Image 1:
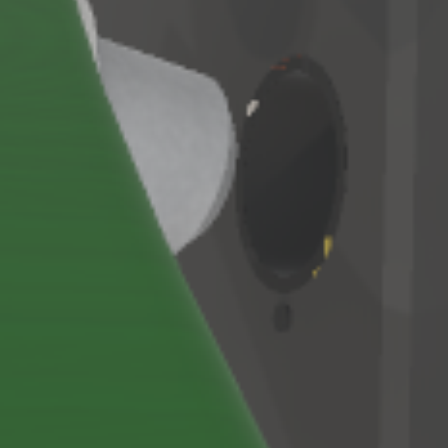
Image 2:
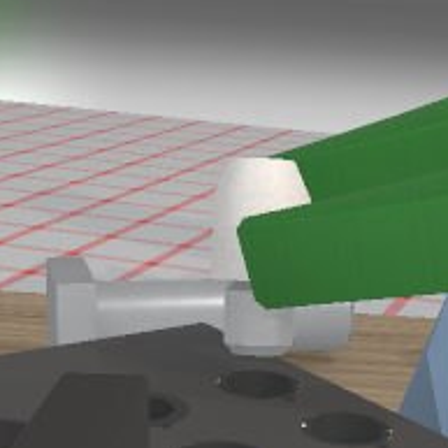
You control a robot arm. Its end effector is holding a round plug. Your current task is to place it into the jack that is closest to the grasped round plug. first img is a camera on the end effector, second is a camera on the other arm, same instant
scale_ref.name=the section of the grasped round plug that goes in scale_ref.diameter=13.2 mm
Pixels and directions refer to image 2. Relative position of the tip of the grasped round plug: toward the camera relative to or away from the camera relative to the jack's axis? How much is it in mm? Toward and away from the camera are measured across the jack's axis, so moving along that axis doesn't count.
toward, 1.0 mm

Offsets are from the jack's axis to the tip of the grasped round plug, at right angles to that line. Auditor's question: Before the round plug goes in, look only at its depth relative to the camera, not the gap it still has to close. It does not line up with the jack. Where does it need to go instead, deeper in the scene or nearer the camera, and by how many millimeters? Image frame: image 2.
Deeper in the scene, 1.0 mm

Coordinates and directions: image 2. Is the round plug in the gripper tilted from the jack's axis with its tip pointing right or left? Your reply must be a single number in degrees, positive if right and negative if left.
1

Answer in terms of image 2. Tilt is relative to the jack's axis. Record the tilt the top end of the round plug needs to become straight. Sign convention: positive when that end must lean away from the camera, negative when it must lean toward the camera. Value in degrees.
-14°

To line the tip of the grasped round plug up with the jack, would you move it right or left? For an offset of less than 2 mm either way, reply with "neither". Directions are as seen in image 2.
neither

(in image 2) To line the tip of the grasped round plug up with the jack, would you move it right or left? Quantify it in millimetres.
right, 0.4 mm
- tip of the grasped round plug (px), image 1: [196, 176]
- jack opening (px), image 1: [288, 173]
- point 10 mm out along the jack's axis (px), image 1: [154, 163]
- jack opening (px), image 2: [258, 384]
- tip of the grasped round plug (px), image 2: [257, 353]
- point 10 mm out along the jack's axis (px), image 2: [260, 334]
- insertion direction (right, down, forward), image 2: [-0.06, 0.93, 0.35]
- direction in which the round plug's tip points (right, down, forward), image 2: [-0.03, 0.99, 0.12]
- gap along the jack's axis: 6.5 mm
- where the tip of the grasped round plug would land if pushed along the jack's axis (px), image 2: [256, 385]
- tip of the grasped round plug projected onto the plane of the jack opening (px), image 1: [282, 182]

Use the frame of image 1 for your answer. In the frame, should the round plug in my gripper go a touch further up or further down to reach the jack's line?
up
